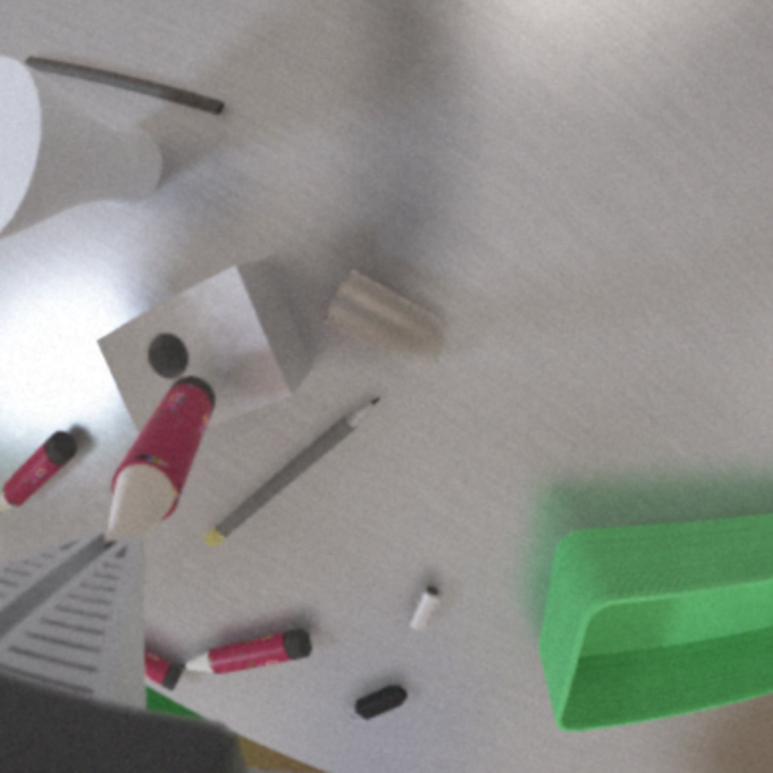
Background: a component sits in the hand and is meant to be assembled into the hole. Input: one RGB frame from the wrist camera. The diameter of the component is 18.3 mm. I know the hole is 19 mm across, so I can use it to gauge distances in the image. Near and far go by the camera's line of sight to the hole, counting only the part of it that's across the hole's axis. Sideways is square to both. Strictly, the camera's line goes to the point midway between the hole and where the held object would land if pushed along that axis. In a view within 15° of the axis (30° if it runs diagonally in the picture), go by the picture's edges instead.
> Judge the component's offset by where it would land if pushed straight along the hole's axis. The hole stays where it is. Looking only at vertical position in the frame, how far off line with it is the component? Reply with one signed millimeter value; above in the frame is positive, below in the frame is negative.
-19.1 mm

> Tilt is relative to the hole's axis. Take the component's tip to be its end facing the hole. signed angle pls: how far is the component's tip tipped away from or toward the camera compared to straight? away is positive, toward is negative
+10.6°

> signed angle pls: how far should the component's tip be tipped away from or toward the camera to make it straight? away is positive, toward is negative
-10.6°

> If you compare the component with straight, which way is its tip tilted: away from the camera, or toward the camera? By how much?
Away from the camera, 10.6 degrees

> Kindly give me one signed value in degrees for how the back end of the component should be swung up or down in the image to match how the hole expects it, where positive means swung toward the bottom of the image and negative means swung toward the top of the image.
-7.9°

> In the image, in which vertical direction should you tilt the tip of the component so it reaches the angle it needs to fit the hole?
Down

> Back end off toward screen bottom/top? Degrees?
Toward screen bottom, 7.9°

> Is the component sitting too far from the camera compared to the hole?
No
